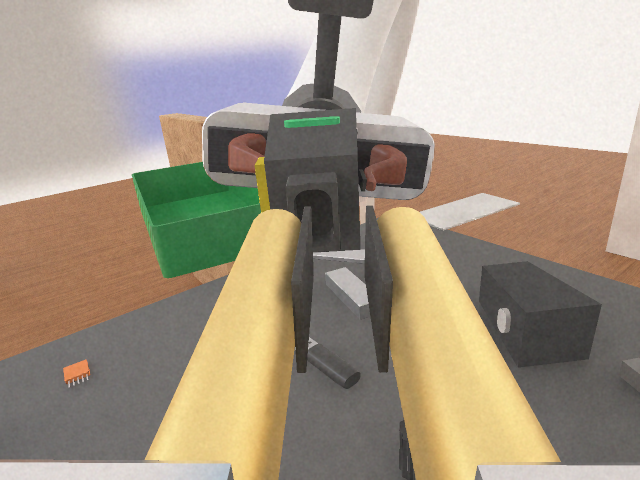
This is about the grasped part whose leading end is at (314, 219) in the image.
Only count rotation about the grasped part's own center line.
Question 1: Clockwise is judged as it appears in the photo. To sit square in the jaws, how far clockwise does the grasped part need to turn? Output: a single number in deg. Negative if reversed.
9

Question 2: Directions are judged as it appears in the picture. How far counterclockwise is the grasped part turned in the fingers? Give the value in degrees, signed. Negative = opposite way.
9
